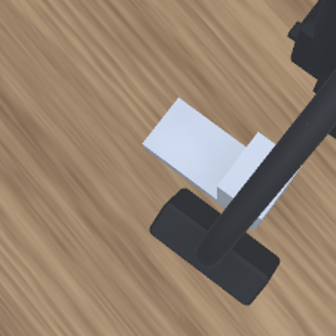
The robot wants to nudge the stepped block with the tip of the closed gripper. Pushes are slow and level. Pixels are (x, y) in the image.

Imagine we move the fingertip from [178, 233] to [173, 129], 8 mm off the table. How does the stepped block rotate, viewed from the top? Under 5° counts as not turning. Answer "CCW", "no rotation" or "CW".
CW
